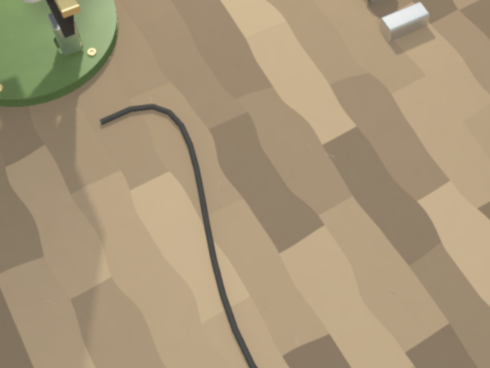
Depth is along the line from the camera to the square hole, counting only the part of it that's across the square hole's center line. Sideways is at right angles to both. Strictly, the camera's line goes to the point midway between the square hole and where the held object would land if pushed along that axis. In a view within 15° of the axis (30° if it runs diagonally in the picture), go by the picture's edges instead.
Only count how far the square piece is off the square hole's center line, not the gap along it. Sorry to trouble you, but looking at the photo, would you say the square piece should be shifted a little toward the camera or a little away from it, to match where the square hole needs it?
away
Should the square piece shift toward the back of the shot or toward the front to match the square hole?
Toward the back
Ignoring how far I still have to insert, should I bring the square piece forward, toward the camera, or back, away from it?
I should bring it back.
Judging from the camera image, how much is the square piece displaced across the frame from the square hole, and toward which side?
1 mm toward the right
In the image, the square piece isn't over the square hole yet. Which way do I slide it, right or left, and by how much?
Left, 1 mm
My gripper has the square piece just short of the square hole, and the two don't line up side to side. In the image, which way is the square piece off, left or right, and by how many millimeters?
Right, 1 mm
